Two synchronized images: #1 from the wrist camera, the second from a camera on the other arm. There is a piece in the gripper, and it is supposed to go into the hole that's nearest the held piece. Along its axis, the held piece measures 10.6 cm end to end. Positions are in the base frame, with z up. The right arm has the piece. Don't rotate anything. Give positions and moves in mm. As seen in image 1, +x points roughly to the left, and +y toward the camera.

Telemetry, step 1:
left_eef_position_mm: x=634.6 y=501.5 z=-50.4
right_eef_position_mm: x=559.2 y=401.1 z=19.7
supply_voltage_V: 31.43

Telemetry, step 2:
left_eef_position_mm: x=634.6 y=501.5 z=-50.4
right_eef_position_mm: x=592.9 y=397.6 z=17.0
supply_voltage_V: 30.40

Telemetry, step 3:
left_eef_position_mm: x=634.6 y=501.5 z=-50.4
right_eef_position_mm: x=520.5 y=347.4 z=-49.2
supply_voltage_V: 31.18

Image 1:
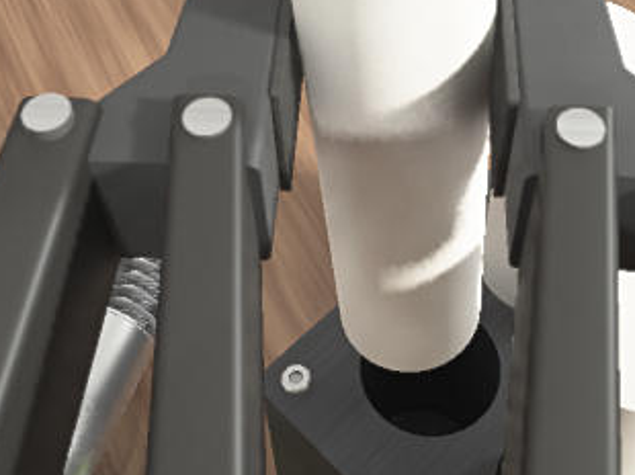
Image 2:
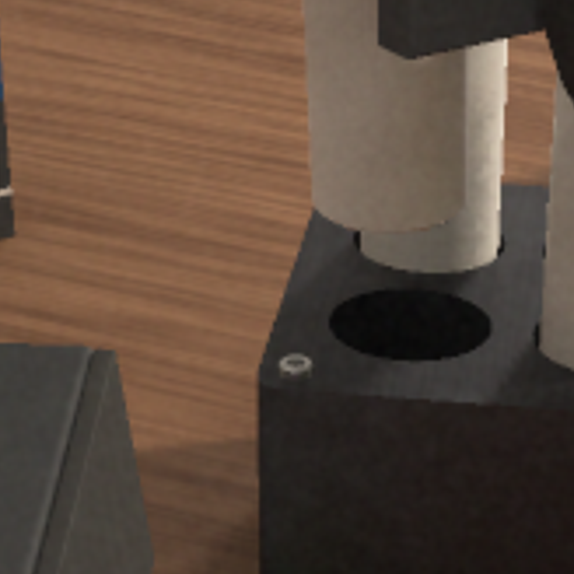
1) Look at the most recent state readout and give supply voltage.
31.18 V
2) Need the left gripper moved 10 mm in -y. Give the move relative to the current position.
x=0.0 y=-10.0 z=0.0
